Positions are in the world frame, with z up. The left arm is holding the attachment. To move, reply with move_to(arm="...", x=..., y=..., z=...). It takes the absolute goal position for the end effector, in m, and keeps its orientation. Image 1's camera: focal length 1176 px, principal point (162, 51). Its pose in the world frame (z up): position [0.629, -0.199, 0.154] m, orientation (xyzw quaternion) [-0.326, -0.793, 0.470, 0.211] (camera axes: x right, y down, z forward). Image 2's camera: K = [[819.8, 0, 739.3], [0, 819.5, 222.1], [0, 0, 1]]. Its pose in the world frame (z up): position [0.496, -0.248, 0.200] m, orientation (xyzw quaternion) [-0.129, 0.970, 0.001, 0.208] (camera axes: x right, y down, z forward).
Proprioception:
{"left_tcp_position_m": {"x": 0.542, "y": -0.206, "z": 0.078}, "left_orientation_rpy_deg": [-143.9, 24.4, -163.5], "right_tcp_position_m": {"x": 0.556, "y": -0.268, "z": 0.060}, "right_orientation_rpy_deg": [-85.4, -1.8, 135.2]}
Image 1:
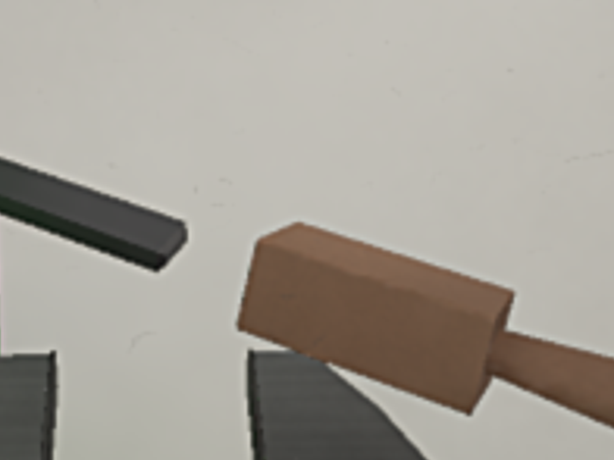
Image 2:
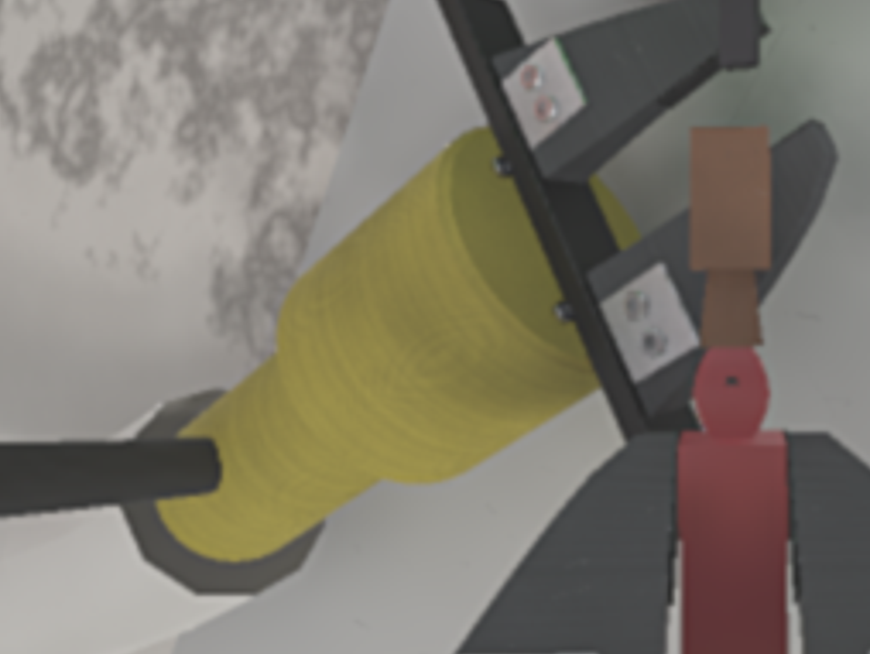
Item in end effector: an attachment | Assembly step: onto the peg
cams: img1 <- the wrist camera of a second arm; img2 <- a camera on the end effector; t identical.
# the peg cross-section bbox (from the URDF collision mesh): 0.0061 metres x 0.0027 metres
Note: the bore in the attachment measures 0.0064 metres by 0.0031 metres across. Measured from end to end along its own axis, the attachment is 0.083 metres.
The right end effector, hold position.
move_to(arm="right", x=0.556, y=-0.268, z=0.060)
